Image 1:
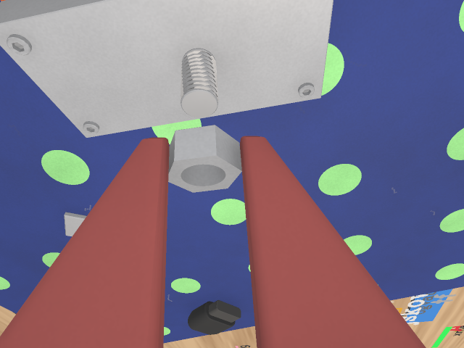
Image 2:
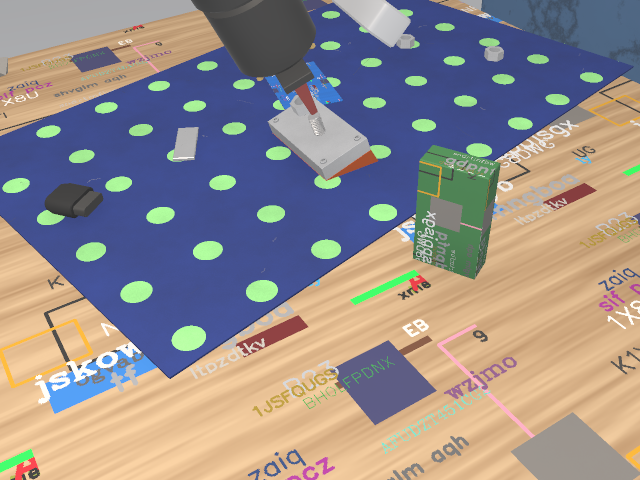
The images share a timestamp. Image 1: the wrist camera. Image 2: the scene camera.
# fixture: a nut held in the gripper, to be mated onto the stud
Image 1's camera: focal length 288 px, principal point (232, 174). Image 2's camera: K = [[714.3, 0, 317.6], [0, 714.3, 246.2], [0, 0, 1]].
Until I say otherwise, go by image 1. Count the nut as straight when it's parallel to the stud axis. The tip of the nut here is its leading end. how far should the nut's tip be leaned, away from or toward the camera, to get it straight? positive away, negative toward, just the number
+3°
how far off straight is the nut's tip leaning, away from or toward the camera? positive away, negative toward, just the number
-3°
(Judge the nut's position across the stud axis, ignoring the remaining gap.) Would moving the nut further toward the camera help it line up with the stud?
Yes
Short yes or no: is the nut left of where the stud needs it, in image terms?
No
